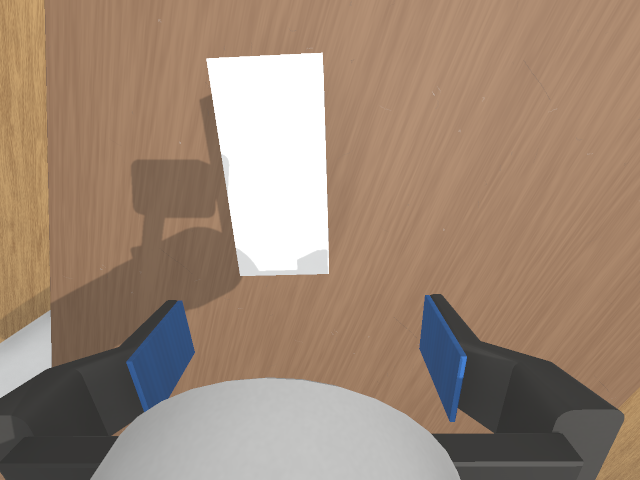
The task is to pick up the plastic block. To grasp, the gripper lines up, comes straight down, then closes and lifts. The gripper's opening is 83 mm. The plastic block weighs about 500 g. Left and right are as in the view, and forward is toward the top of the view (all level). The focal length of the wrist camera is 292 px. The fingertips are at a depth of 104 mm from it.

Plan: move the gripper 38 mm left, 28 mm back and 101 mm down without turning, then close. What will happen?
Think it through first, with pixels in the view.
Open fingertips: (204, 267) and (319, 264)
Their height above the table: 59 mm
Way in: a finger hits the plastic block at (319, 273).
Answer: A finger hits the plastic block on the way in.
